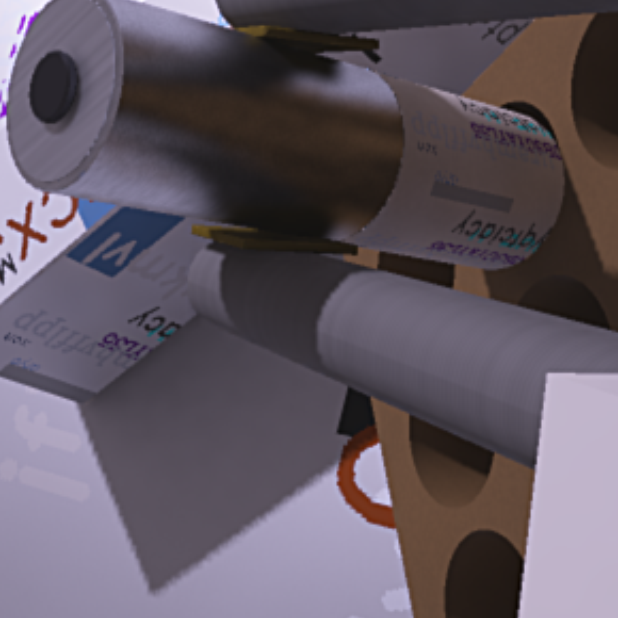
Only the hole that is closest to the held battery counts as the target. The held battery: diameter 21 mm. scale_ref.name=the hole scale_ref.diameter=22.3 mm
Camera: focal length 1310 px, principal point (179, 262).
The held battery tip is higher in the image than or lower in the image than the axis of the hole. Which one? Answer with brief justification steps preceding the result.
Leading end at (498, 191), hole at (509, 183)
Gap along the axis ≈ 3.0 mm
Pushed straight in, it lands at (518, 192)
Its miss has a component of 8.7 px toward the bottom of the picture
Scale that way ≈ 7.46 px/mm
Offset = 8.7 / 7.46 = 1.2 mm
So: lower
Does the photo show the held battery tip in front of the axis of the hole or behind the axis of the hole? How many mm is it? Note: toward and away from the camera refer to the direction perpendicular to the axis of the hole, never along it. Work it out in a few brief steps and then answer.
Leading end at (498, 191), hole at (509, 183)
Gap along the axis ≈ 3.0 mm
Pushed straight in, it lands at (518, 192)
Its miss has a component of 9.4 px toward the viewer
Scale that way ≈ 4.43 px/mm
Offset = 9.4 / 4.43 = 2.1 mm
So: in front, 2.1 mm
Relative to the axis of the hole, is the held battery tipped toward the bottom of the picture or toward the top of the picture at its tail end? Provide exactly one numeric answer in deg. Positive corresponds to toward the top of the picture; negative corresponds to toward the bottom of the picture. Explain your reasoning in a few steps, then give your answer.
Leading end at (498, 191)
50 mm back along its center line: (211, 124)
If it were straight, that would be at (145, 163)
The difference has a component of 43.3 px toward the top of the picture
At about 8.78 px/mm, that's 43.3 / 8.78 = 4.9 mm
Its tail end leans asin(4.9 / 50) = 6° that way, so its leading end points toward the bottom of the picture
So: +6
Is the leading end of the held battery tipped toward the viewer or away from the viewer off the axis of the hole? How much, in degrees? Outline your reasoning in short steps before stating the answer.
If it were straight, the held battery would be seen about 55° from end-on
It's seen about 39° from end-on
Its tail end leans 55 - 39 = 16° toward the viewer, so its leading end points away from the viewer
So: away, 16 degrees
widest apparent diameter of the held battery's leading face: 158 px
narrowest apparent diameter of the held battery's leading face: 125 px
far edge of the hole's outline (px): (463, 180)
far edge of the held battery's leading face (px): (439, 184)
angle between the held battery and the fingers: 74 degrees
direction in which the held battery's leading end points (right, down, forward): [0.78, 0.11, 0.62]
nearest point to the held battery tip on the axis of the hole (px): (490, 181)
